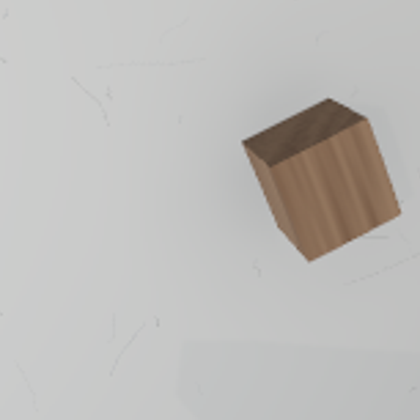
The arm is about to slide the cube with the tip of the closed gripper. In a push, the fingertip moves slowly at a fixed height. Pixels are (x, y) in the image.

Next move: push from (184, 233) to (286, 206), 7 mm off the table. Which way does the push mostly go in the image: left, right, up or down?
right

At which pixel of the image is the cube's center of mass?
(320, 176)

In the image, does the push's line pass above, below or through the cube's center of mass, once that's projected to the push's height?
Below it

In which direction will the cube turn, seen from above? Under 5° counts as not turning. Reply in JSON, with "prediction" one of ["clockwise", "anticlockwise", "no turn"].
{"prediction": "anticlockwise"}
